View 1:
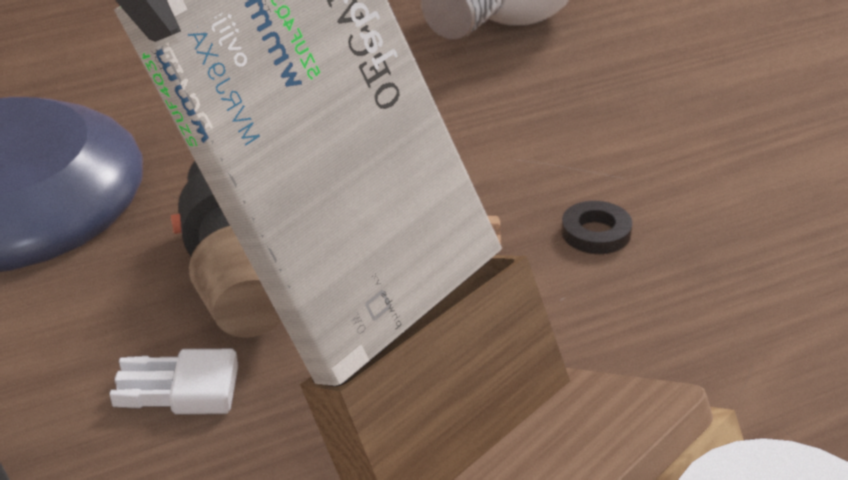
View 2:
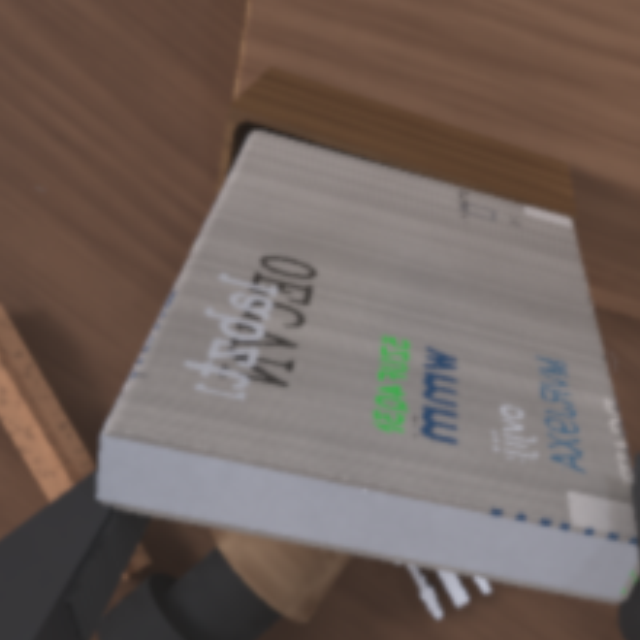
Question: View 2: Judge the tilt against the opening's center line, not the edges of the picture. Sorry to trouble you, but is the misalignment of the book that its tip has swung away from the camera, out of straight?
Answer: No

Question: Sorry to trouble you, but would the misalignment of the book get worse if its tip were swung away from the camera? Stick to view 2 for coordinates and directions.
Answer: No

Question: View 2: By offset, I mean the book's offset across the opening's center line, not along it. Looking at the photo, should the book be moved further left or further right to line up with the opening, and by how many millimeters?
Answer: Further left, 2 mm

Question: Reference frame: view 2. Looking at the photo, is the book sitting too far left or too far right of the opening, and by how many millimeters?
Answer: Too far right, 2 mm

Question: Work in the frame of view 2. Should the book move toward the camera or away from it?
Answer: away

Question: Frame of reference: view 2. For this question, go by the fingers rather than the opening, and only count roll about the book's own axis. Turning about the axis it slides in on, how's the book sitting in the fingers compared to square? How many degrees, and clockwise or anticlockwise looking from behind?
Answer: 16 degrees clockwise

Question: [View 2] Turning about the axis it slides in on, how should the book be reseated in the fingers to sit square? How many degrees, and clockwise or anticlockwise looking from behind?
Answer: 16 degrees anticlockwise

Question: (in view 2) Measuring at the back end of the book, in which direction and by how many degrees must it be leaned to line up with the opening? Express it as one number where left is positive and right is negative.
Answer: +4°
